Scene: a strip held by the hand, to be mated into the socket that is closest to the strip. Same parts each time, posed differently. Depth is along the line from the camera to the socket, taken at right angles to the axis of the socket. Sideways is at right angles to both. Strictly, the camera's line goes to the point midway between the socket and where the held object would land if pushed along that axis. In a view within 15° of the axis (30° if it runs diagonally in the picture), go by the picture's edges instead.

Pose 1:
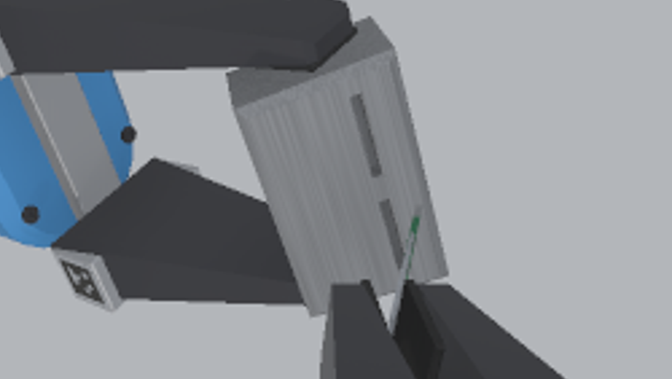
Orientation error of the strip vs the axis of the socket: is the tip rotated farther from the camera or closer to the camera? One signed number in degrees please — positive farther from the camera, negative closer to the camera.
13.4

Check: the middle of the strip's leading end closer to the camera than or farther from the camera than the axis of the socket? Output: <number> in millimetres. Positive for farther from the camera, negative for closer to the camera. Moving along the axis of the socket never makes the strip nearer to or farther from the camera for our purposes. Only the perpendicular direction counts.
-2.9
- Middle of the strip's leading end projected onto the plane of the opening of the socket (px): [398, 219]
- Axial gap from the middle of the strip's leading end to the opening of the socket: 8.5 mm

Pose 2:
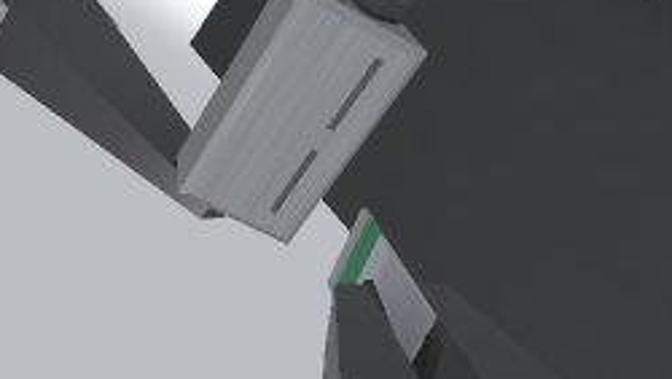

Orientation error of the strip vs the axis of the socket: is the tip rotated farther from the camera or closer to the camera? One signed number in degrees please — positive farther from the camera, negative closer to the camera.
4.8
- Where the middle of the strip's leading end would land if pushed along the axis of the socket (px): [320, 174]
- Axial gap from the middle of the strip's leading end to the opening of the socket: 26.7 mm

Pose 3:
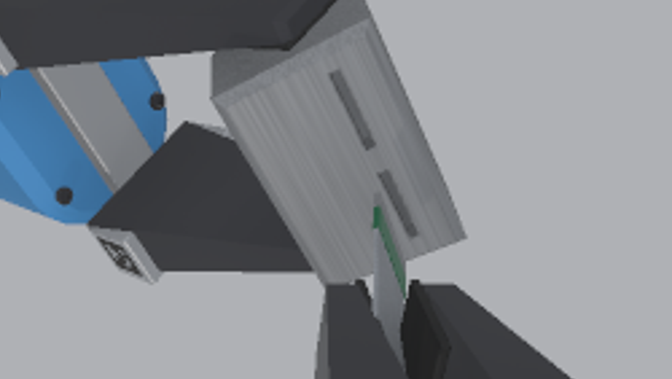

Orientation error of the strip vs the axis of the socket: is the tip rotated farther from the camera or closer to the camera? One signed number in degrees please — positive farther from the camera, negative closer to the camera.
4.2
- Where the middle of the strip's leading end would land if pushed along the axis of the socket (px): [384, 206]
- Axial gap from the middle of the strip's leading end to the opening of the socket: 6.2 mm

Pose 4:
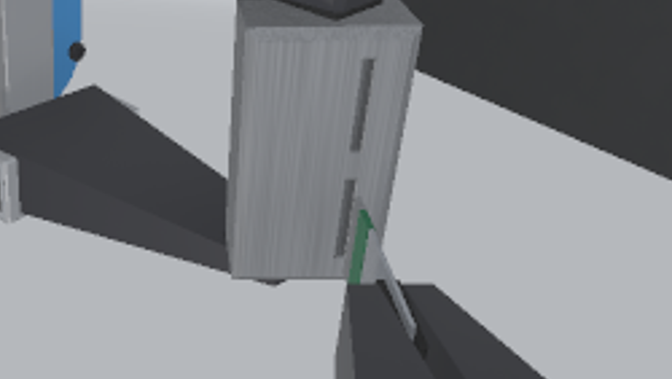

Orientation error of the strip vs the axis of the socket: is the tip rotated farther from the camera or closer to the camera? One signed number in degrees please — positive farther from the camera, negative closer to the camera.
0.0

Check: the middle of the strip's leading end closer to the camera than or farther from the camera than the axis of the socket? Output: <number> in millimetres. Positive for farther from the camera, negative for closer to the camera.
0.0
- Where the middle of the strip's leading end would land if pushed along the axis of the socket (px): [345, 220]
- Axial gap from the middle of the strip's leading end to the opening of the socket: 5.1 mm
